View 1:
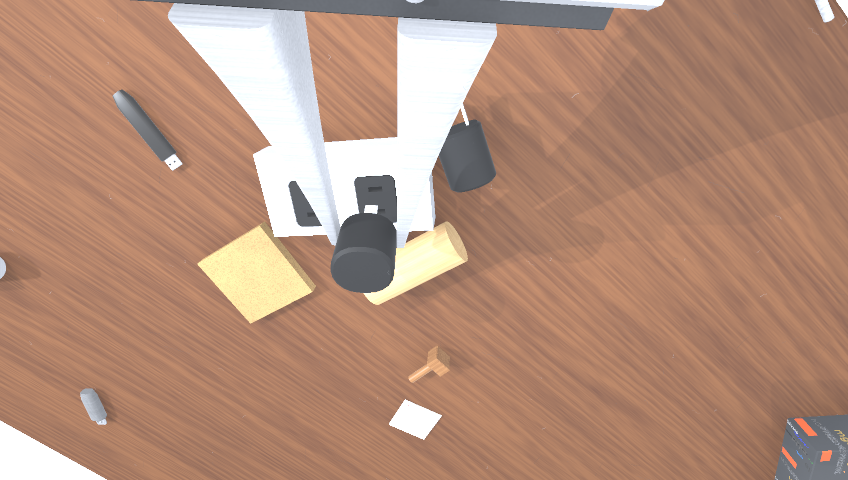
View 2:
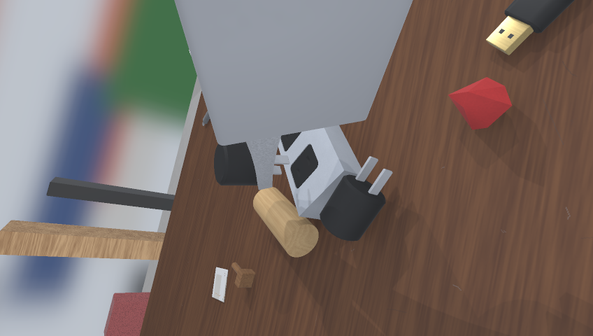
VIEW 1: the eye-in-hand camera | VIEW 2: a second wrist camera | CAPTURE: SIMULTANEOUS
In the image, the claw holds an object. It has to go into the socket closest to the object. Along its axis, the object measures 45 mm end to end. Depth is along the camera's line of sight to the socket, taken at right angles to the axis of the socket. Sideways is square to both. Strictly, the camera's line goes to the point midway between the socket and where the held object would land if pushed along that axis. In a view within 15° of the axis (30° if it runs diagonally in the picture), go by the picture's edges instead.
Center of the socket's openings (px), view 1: (376, 200)
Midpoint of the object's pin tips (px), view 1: (371, 216)
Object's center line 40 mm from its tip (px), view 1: (363, 265)
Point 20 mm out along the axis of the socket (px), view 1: (369, 214)
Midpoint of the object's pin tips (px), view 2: (284, 165)
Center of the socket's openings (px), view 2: (303, 166)
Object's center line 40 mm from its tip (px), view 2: (227, 163)
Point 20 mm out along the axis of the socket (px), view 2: (279, 159)
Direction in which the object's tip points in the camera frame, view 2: [0.86, 0.04, 0.51]
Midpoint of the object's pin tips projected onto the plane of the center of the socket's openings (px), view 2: (300, 169)
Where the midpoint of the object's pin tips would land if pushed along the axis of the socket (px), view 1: (376, 207)

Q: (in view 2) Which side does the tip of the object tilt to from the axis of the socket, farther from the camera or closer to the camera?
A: Closer

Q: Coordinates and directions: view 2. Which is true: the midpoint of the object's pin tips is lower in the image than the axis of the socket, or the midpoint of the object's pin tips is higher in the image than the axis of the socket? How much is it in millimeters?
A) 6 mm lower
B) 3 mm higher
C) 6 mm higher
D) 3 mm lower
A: D

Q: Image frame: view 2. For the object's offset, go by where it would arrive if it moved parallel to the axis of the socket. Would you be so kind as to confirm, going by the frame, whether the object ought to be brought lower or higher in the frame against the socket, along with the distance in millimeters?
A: Higher, 3 mm

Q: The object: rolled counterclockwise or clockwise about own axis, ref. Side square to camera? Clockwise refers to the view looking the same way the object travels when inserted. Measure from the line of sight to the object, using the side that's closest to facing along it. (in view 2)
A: Counterclockwise

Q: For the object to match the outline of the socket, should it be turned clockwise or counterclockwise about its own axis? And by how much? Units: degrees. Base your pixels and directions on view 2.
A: Counterclockwise, 9°

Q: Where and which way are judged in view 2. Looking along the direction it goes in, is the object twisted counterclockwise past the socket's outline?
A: No.

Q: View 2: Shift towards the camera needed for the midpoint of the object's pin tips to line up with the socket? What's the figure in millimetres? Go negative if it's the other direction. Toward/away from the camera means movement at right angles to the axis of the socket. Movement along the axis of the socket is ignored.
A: 3

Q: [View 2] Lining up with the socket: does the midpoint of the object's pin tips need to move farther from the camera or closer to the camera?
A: Closer

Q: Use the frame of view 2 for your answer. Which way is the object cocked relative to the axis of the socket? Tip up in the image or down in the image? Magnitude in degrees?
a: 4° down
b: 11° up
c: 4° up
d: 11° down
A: b

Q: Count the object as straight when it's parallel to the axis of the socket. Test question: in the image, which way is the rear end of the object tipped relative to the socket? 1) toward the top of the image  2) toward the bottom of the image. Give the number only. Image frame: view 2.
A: 2
